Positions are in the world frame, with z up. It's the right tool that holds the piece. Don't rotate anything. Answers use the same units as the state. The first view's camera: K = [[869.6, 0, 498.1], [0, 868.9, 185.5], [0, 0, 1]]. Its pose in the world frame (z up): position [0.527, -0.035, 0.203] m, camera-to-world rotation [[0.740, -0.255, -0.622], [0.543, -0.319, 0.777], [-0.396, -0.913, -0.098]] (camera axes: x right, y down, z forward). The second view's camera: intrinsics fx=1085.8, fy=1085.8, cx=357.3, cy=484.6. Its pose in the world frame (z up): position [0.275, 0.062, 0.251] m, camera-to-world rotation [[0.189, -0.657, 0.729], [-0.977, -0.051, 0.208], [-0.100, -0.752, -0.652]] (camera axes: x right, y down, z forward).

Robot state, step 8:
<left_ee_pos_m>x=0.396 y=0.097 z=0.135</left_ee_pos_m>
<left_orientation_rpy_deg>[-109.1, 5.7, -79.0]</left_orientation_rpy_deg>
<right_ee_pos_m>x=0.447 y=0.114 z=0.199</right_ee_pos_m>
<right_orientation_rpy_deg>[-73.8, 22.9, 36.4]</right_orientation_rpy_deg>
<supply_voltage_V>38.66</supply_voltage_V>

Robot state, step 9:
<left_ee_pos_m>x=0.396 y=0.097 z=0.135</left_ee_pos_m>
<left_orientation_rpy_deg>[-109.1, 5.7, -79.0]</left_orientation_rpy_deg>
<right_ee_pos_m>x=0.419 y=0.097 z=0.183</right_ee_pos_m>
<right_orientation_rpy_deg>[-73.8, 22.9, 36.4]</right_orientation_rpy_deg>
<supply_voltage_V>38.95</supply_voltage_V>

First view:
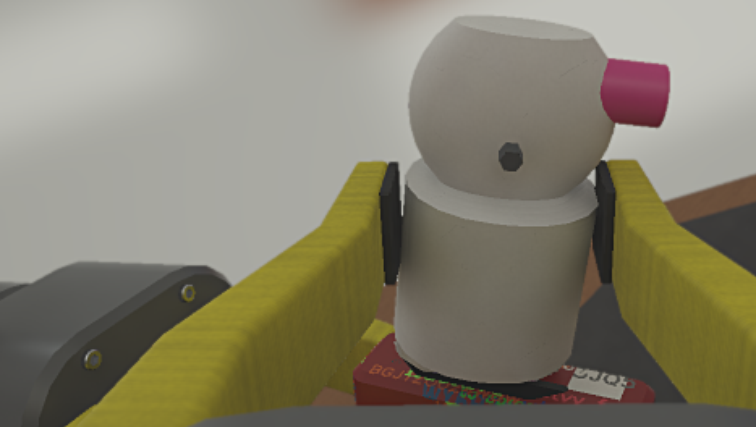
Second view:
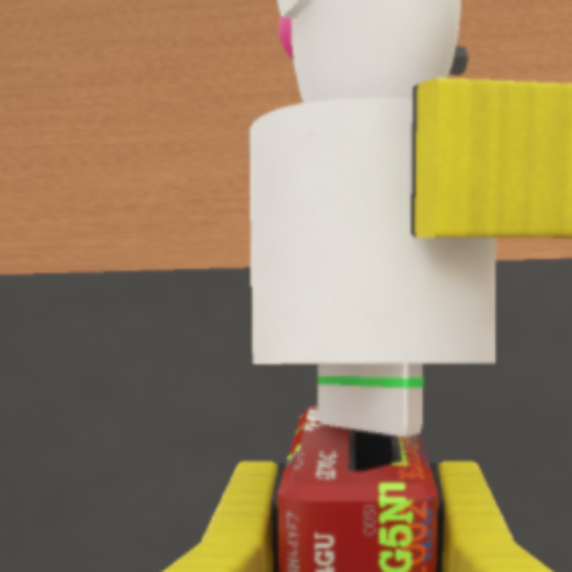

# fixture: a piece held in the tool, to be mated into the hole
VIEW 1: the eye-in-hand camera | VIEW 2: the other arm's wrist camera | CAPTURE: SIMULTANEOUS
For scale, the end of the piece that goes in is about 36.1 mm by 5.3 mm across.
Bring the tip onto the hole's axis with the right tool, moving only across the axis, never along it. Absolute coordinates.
x=0.419 y=0.097 z=0.183
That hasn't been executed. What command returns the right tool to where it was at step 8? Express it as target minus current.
x=0.028 y=0.017 z=0.016
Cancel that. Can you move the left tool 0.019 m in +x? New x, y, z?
x=0.415 y=0.097 z=0.135
